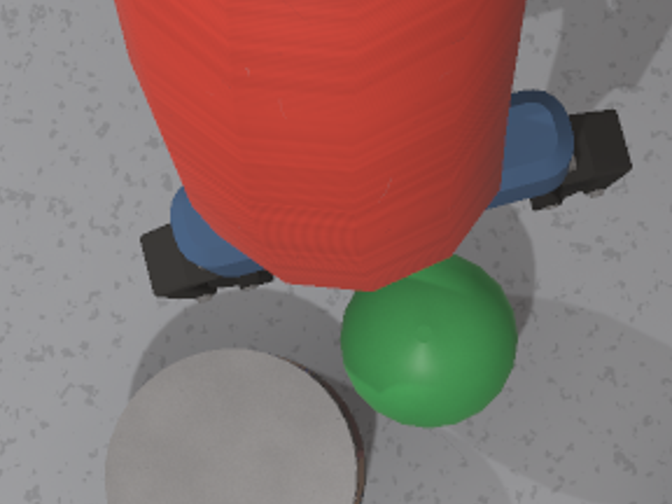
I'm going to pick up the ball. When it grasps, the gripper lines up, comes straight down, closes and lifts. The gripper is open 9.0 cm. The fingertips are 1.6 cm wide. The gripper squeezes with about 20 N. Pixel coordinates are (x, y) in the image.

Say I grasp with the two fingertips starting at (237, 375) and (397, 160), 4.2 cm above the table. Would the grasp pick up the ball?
No
